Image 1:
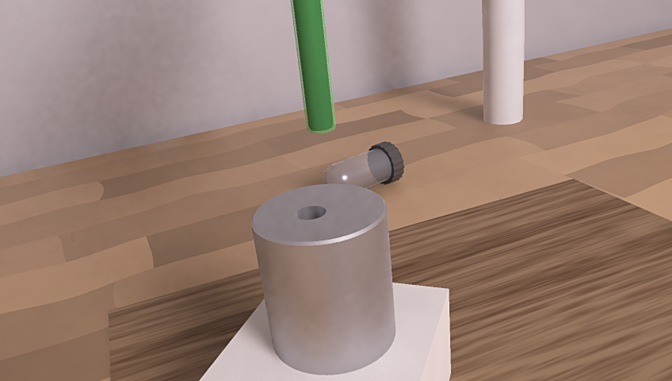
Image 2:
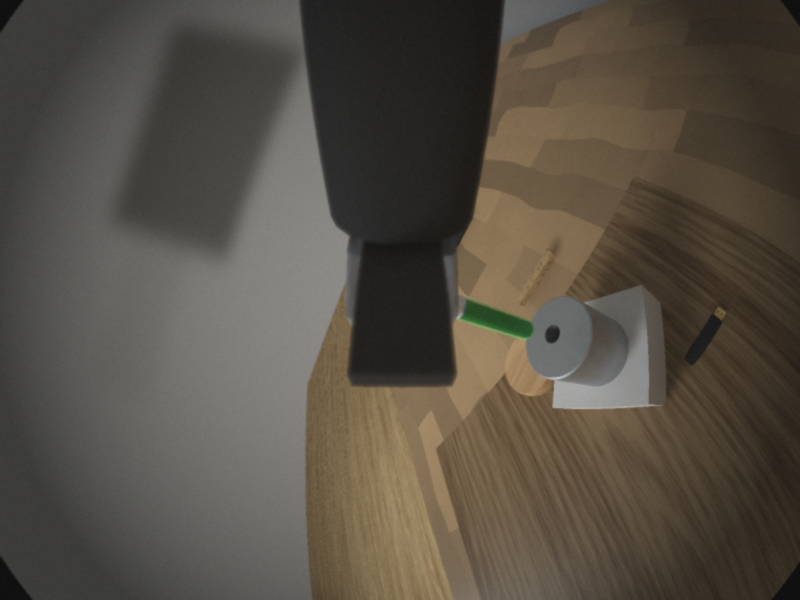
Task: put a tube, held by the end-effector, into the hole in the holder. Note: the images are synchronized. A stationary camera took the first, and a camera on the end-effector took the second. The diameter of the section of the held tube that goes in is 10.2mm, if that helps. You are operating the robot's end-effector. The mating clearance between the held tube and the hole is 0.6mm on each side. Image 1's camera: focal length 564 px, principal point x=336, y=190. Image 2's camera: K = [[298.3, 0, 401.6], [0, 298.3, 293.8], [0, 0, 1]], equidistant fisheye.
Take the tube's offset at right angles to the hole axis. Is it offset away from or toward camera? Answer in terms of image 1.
Away
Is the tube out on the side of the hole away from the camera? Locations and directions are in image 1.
Yes
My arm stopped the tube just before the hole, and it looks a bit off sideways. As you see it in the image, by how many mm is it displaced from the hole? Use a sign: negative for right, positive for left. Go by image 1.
-7.3 mm
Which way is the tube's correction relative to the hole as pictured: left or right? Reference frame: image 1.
Left
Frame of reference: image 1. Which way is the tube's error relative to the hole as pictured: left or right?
Right
